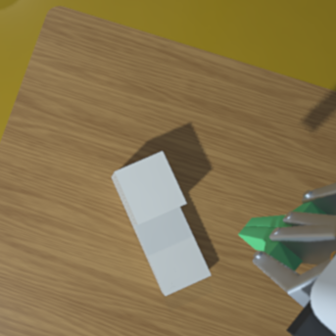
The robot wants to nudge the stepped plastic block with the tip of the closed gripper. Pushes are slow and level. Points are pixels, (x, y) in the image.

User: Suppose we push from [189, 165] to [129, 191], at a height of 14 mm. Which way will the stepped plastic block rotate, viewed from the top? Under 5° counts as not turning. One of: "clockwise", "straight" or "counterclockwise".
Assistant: counterclockwise
